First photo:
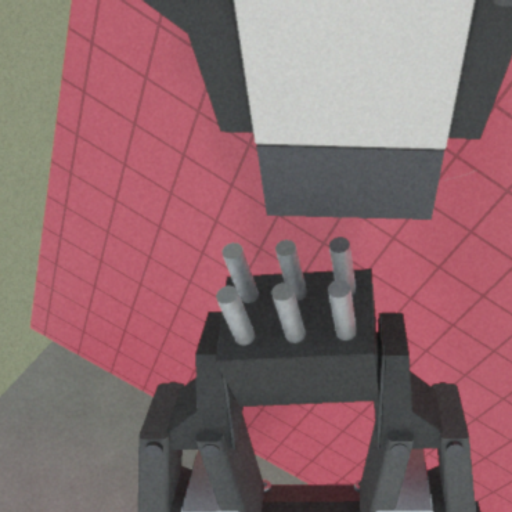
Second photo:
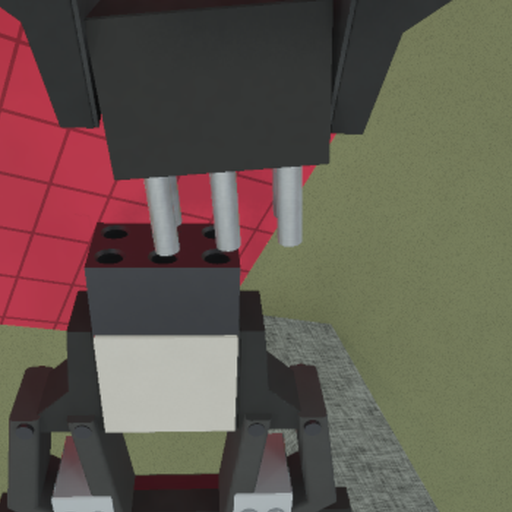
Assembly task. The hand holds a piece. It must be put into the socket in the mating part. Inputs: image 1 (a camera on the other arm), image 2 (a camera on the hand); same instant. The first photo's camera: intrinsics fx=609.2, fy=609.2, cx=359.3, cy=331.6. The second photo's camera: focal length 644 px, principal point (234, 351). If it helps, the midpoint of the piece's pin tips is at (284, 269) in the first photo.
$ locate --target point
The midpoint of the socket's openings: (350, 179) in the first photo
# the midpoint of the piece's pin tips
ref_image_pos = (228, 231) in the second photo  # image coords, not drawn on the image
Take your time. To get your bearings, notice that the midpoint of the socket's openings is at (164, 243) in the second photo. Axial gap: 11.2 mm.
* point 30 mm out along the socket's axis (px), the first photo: (348, 264)
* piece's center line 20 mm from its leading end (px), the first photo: (298, 319)
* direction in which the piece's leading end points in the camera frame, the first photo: [-0.07, -0.52, -0.85]
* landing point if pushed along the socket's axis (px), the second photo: (227, 279)
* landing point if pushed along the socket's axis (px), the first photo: (280, 235)

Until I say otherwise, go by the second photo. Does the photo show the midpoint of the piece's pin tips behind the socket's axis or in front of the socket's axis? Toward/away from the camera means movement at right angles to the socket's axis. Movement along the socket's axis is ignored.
in front

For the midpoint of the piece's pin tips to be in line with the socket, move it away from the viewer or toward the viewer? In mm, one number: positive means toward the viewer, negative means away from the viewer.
-16.2

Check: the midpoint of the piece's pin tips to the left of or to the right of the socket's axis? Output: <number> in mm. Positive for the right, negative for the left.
13.7

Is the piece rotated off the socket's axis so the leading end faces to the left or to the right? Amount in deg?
6 deg right

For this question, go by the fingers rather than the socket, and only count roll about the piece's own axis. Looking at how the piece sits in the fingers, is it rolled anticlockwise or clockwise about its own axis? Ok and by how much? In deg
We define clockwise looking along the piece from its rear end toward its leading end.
0 deg

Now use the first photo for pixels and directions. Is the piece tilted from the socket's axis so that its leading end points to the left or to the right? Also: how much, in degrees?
6 deg left

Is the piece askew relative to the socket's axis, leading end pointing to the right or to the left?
left
